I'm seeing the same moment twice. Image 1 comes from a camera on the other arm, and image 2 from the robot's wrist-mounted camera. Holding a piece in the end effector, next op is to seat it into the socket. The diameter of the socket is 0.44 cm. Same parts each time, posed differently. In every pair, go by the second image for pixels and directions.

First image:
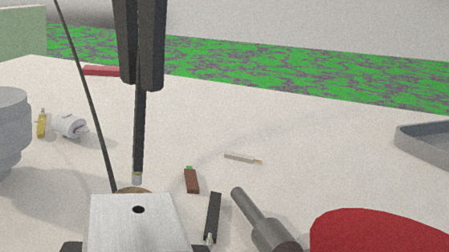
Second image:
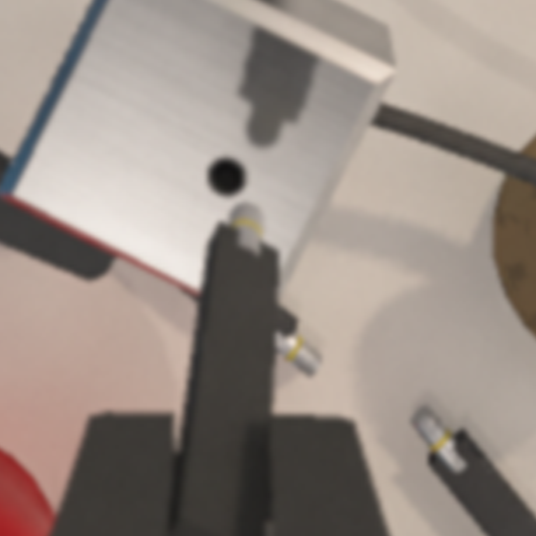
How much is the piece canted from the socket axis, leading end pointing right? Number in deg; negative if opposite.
0

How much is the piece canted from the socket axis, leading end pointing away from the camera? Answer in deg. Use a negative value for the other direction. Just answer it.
-1

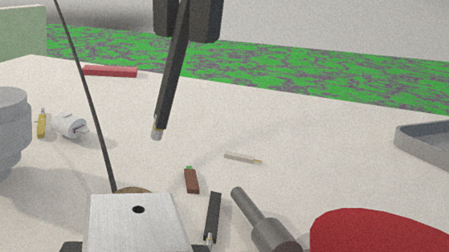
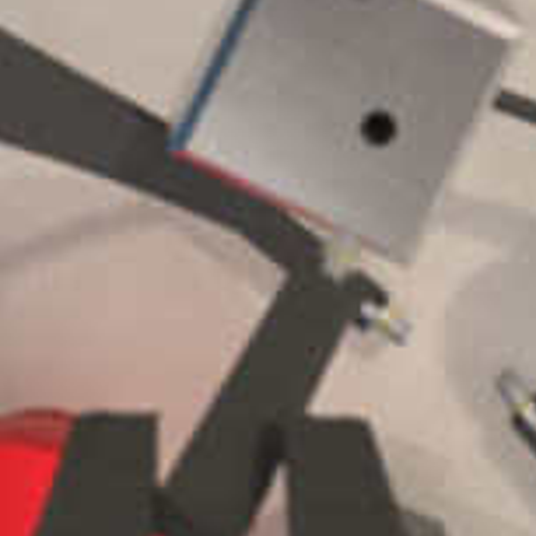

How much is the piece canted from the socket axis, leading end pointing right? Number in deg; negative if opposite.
17

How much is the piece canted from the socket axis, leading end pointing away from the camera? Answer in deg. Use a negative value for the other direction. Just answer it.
4

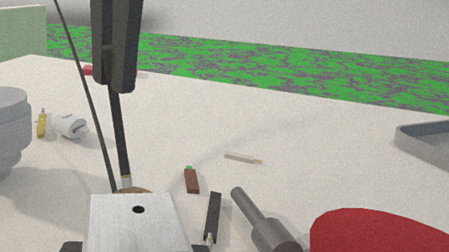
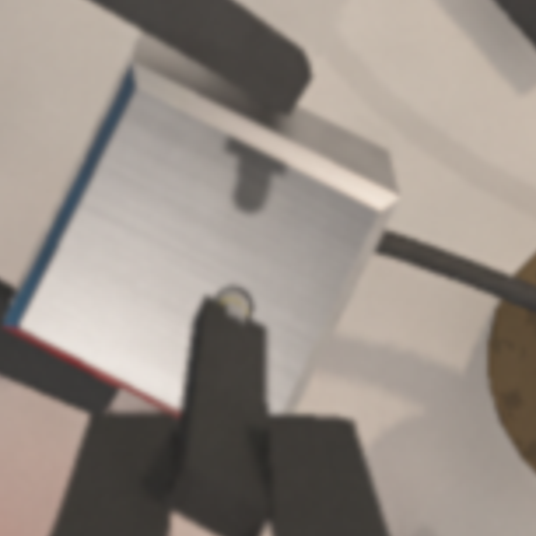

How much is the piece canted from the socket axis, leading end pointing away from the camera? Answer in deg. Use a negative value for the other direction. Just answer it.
10

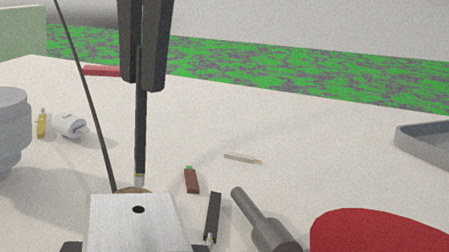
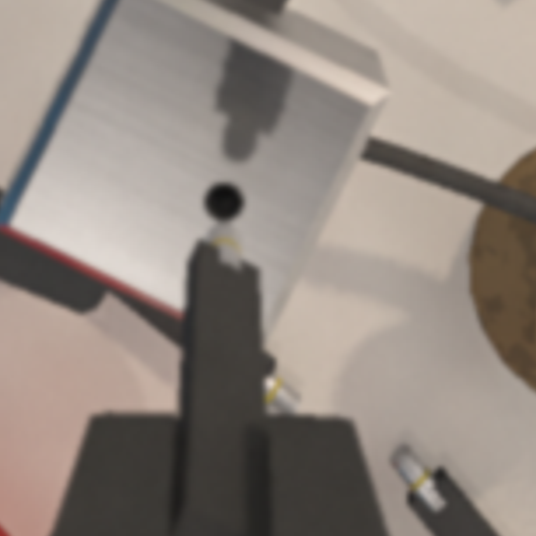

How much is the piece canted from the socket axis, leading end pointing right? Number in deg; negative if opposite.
0

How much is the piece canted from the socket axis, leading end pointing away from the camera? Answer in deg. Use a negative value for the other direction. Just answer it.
0

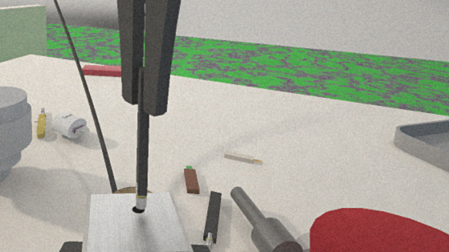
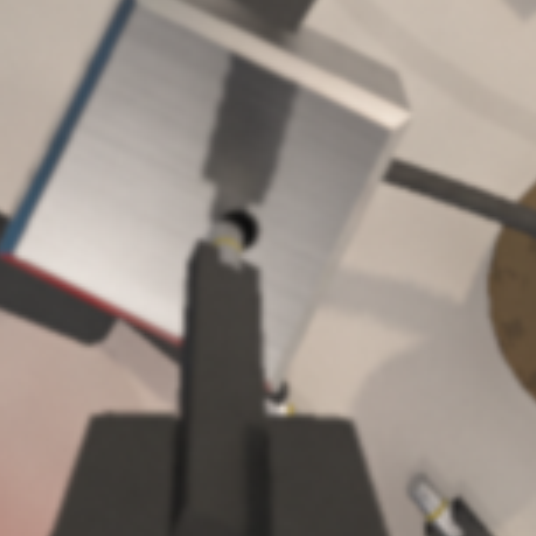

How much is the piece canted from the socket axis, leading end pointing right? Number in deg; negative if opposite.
0

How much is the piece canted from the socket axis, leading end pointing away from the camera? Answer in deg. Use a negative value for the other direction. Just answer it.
0

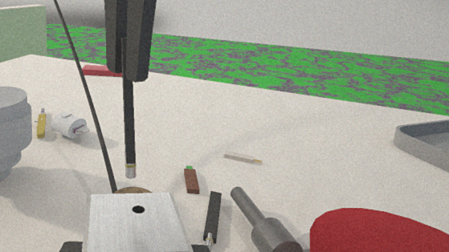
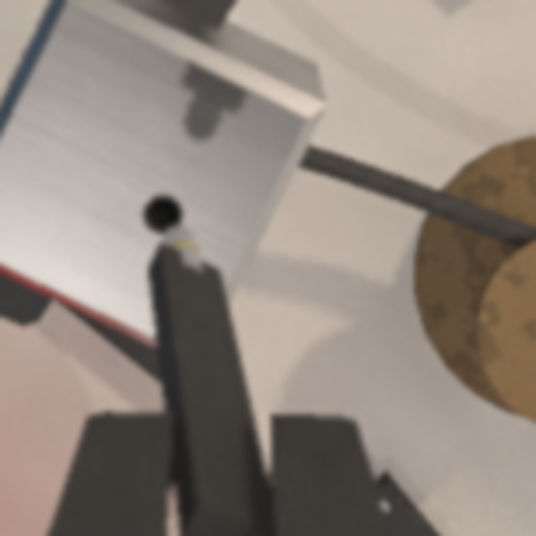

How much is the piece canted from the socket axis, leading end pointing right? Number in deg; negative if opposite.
-5

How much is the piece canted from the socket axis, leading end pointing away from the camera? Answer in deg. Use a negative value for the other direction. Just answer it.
1
